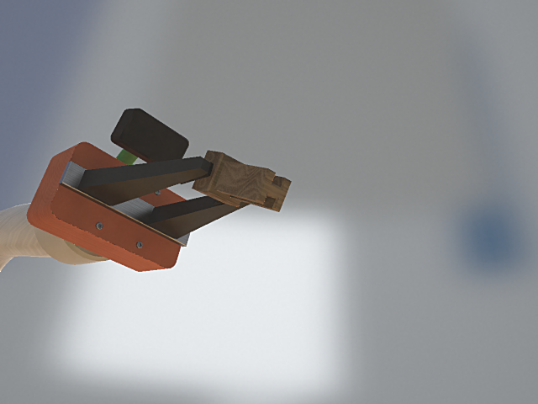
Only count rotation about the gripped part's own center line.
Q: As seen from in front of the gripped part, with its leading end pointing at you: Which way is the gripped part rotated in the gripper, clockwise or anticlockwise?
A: anticlockwise

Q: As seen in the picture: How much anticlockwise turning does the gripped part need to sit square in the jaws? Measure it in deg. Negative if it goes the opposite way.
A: -6.1
